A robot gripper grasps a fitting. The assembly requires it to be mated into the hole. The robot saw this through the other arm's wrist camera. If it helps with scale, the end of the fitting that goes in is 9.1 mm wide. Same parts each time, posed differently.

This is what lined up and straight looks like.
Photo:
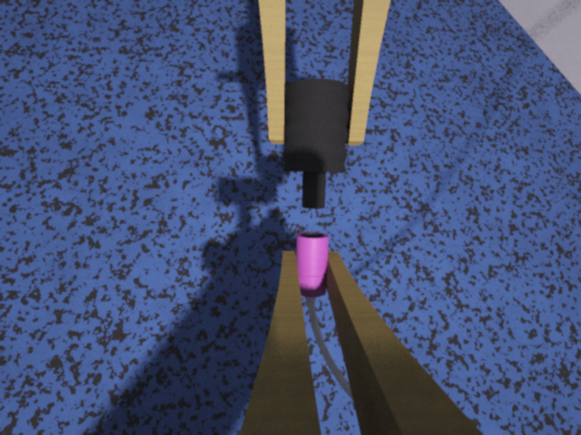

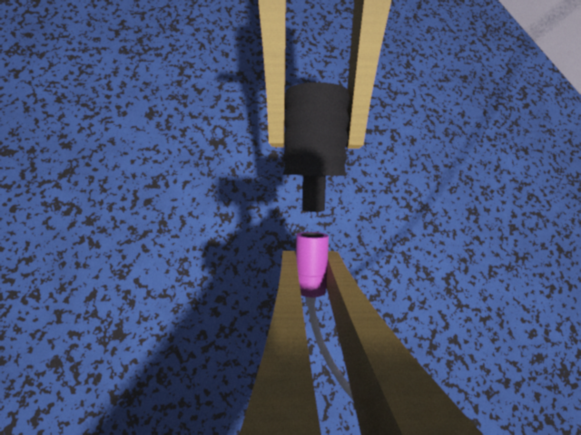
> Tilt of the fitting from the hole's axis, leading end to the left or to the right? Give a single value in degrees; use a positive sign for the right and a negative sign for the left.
0
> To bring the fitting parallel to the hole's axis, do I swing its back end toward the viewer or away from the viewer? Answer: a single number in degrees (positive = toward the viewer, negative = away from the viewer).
0
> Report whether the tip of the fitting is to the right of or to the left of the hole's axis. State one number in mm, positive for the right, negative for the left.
0.1
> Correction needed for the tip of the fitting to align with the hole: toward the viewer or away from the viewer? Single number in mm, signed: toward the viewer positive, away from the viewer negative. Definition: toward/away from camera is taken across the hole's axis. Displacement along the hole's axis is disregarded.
0.0
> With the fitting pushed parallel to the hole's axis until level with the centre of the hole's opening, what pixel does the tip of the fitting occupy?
(312, 235)

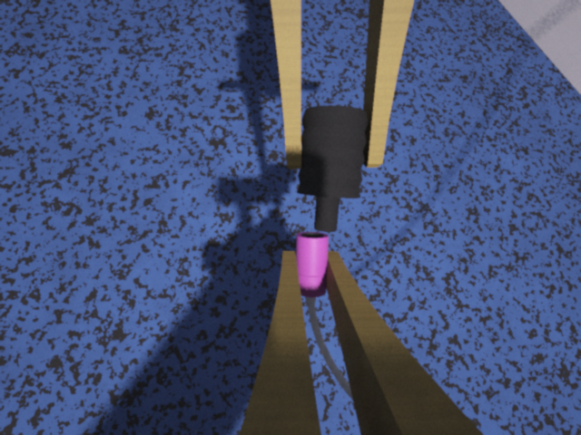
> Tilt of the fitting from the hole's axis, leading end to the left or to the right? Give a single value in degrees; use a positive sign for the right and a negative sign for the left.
-3
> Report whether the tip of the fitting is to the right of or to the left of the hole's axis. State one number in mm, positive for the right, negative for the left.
5.0
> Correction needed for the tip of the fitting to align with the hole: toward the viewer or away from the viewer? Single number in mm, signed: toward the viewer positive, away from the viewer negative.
-0.4
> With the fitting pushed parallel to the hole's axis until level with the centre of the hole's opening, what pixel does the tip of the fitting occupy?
(325, 235)

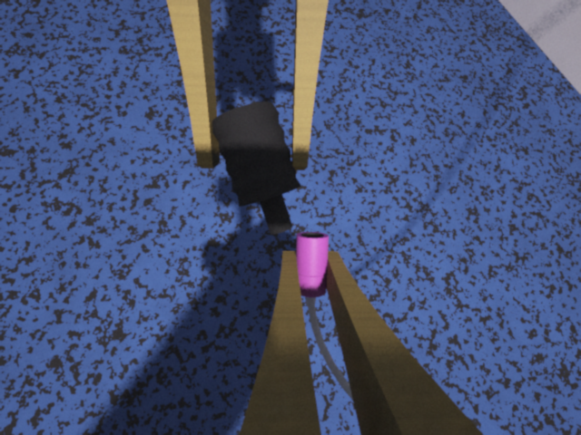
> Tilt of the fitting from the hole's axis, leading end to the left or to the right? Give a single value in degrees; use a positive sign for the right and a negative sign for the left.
19
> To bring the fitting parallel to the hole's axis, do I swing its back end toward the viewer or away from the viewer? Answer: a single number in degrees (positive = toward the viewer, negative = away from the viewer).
-2
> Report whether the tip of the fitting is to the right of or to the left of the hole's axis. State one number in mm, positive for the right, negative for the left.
-12.2
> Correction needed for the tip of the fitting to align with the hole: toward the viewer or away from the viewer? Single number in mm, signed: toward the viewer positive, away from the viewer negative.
-5.2
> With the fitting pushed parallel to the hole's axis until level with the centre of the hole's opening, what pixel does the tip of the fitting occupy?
(281, 237)
